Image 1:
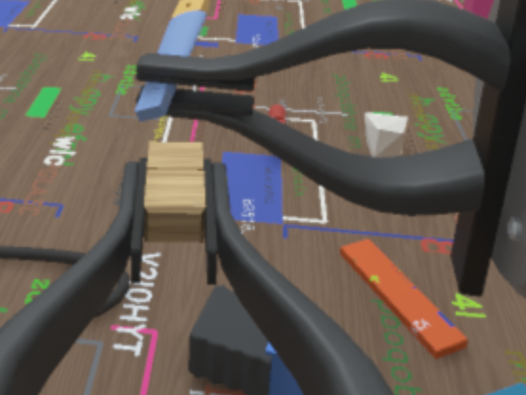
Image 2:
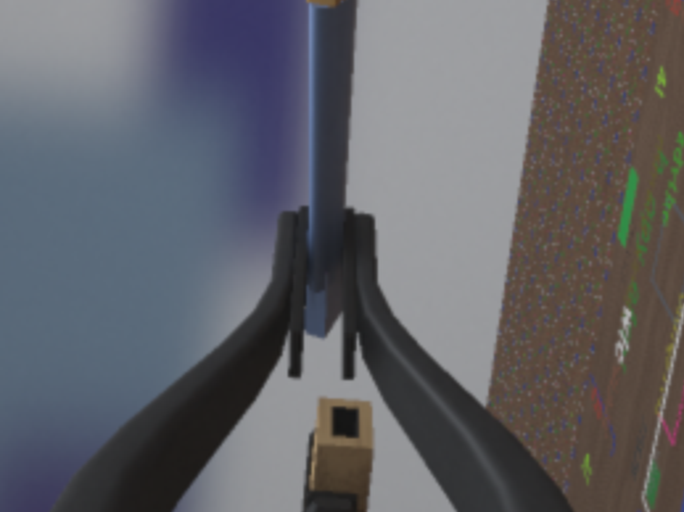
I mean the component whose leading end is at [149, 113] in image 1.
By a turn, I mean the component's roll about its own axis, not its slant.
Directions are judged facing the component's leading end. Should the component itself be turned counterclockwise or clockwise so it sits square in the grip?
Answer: Clockwise
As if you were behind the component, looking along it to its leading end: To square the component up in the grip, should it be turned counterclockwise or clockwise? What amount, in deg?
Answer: 21.9° counterclockwise
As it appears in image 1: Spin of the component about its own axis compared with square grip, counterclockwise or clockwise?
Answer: Counterclockwise
